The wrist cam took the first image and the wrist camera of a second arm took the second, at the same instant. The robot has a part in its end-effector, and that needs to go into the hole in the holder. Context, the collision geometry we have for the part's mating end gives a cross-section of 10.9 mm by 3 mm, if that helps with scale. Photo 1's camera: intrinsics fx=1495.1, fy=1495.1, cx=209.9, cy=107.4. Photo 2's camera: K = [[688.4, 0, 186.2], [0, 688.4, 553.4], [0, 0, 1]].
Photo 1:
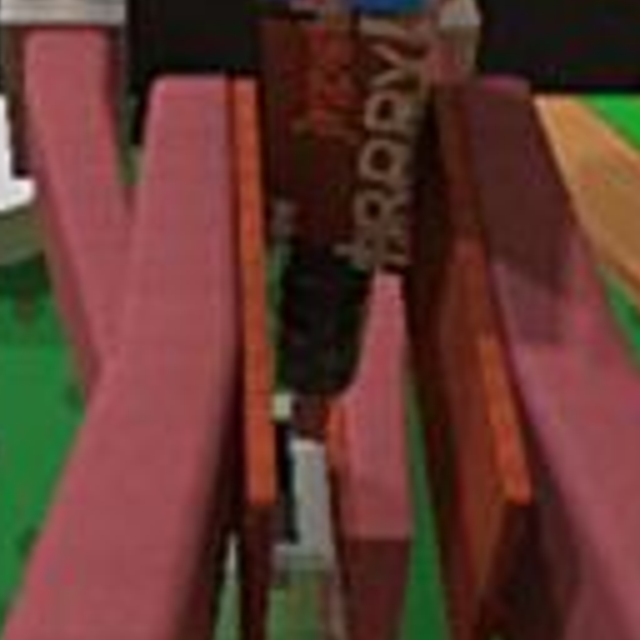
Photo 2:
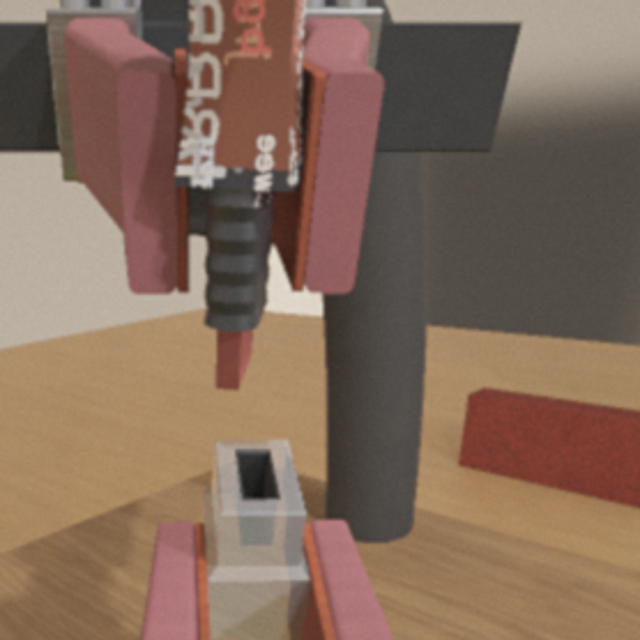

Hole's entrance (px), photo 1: (265, 478)
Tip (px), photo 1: (317, 390)
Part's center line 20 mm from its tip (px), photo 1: (334, 221)
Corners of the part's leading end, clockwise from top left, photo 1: (311, 339), (344, 345), (324, 444), (289, 437)
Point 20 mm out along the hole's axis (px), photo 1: (274, 335)
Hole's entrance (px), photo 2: (256, 473)
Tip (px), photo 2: (234, 372)
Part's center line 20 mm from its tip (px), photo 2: (241, 204)
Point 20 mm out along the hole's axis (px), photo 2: (266, 336)
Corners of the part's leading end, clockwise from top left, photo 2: (230, 355), (250, 357), (238, 391), (216, 388)
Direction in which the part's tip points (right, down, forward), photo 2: [0.00, 0.77, 0.63]
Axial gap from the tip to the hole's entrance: 15 mm
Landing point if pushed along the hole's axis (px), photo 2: (229, 468)
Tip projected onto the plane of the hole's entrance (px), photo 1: (307, 491)
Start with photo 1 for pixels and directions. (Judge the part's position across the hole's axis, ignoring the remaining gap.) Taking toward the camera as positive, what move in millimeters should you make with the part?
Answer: -1 mm
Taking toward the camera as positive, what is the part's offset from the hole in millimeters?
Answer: 1 mm
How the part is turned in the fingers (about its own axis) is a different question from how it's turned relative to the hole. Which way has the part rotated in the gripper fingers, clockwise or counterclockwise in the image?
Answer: Clockwise
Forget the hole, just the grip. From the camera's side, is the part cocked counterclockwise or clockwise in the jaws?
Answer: clockwise
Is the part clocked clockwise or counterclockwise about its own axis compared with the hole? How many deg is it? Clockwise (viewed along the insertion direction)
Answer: 14° clockwise
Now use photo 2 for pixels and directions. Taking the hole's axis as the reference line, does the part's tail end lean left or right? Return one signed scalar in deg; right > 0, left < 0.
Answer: 0
